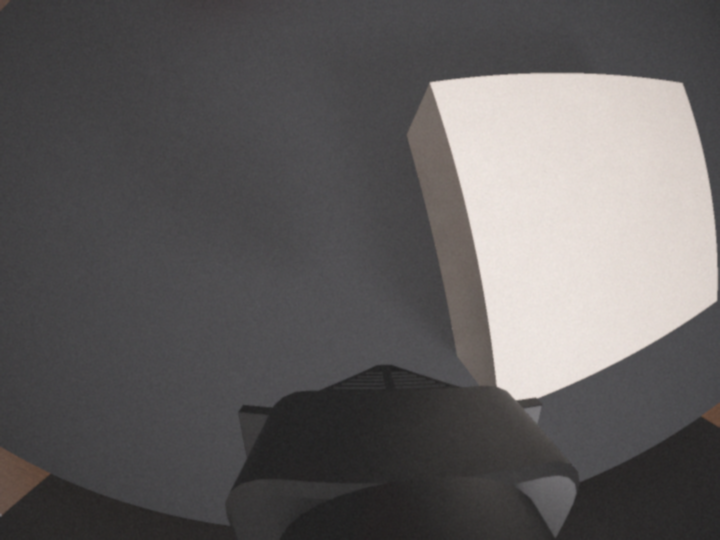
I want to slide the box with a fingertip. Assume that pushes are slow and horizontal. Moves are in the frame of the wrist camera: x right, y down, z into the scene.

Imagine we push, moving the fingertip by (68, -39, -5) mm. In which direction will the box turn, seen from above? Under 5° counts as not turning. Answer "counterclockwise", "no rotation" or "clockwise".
no rotation

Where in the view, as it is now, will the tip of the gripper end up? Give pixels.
(522, 289)

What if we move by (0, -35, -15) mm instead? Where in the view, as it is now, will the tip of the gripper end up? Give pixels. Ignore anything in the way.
(387, 302)

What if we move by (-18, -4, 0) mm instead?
(346, 364)

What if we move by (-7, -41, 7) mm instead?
(370, 286)

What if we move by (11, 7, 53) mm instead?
(395, 356)

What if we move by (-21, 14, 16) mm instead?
(341, 387)

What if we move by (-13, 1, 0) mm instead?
(357, 374)

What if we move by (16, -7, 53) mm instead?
(403, 335)

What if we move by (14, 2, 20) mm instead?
(406, 363)
